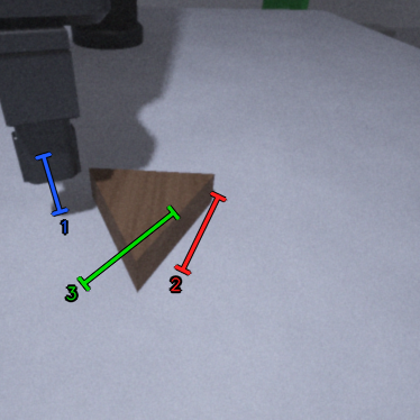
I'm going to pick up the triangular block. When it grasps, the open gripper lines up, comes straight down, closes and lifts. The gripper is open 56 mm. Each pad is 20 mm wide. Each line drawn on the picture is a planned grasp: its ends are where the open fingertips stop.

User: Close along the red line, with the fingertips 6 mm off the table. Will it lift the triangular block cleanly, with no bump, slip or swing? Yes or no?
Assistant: No
